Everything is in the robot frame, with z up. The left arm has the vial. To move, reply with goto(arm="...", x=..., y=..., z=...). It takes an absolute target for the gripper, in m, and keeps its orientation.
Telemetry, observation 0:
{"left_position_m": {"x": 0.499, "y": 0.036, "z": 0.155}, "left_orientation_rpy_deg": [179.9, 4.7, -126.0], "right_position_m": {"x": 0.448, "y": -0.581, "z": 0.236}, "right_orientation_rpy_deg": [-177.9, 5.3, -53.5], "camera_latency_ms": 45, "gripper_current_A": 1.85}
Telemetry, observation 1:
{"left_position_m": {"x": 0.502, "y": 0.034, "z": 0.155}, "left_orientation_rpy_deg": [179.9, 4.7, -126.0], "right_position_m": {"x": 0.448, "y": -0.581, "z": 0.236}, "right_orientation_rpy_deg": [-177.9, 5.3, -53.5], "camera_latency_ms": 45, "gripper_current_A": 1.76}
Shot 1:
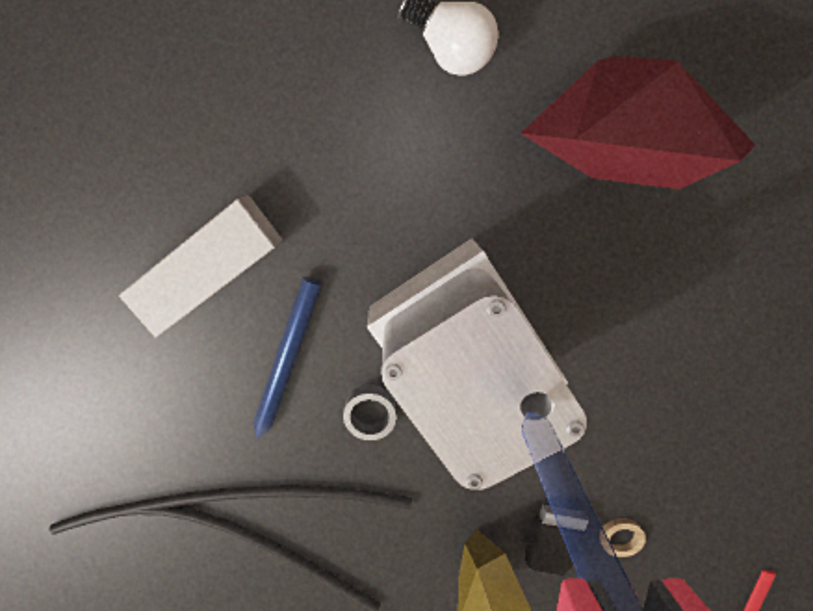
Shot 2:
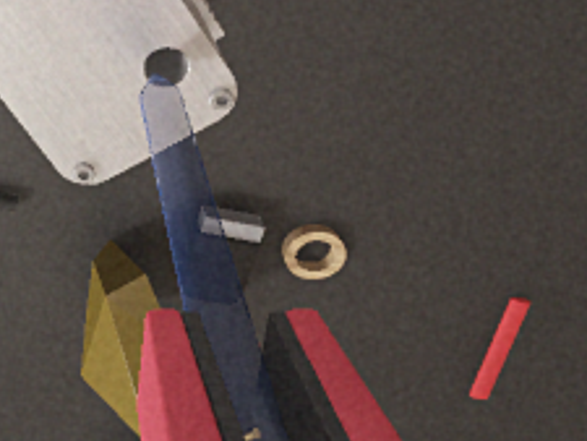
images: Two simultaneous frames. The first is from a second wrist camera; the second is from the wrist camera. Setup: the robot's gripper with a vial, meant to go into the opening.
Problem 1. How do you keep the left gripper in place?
goto(arm="left", x=0.502, y=0.034, z=0.155)
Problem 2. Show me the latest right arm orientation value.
[-177.9, 5.3, -53.5]
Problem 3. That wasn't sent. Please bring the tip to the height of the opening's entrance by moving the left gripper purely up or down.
goto(arm="left", x=0.502, y=0.034, z=0.150)
